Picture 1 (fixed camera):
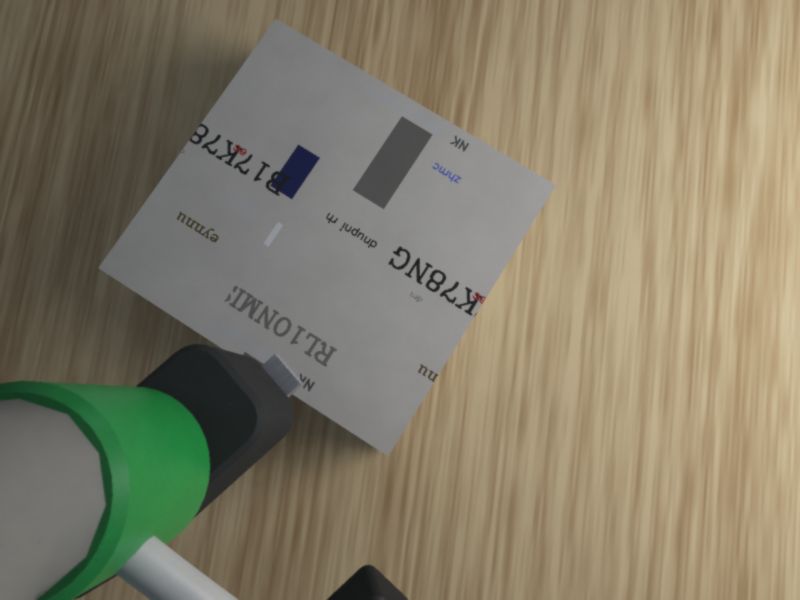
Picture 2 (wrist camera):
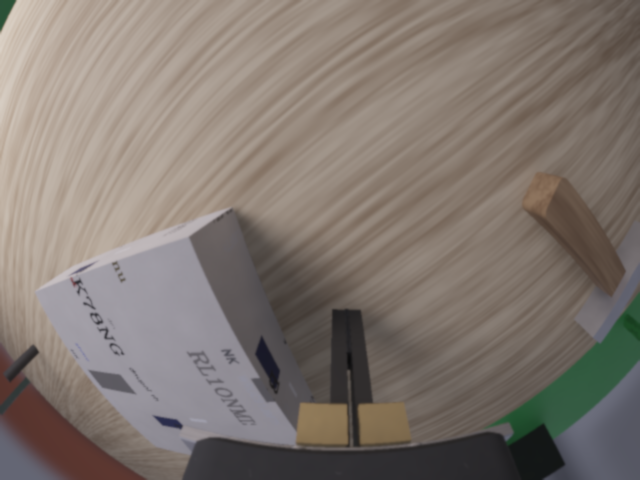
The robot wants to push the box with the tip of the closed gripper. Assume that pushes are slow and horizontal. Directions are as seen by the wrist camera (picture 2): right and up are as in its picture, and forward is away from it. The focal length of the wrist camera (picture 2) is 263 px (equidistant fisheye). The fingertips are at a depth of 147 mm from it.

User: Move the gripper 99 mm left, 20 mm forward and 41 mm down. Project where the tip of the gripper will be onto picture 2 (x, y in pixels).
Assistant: [205, 357]

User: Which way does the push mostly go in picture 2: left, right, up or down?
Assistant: left

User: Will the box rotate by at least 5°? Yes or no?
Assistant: No

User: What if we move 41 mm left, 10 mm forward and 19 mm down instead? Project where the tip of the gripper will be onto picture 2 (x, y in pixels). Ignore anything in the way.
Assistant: [279, 340]
